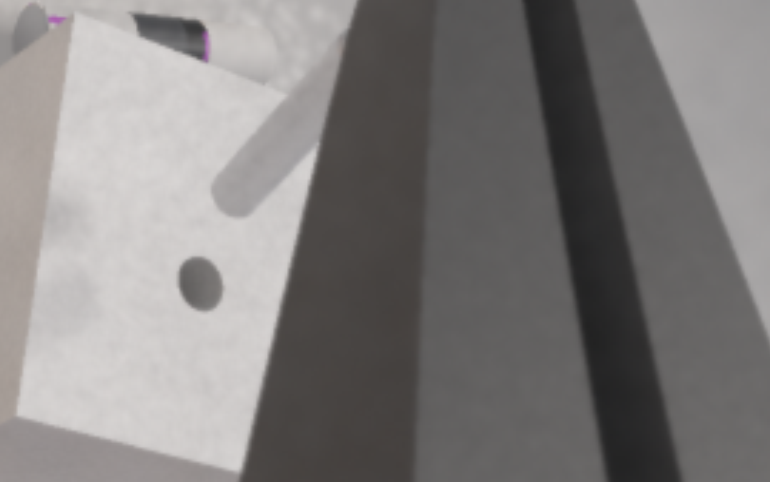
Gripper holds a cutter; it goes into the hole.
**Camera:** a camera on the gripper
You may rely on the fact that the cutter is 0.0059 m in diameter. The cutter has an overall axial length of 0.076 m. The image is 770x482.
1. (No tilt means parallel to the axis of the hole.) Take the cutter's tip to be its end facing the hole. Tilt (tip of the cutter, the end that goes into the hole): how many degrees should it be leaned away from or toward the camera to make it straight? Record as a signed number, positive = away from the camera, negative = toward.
-8°
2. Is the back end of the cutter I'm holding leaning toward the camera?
Yes.
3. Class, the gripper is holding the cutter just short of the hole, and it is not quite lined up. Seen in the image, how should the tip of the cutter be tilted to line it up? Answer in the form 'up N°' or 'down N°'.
up 10°
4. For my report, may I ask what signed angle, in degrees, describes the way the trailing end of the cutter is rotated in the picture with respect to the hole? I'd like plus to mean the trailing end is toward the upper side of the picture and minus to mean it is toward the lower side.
+10°
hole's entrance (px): (200, 283)
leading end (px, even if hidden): (233, 196)
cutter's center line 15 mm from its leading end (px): (288, 135)
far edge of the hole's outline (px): (219, 272)
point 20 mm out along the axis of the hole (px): (305, 228)
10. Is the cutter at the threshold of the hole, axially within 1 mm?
no
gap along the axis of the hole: 12.3 mm
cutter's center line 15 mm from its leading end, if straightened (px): (314, 149)
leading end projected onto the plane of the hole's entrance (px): (171, 231)
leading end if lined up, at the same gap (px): (263, 250)
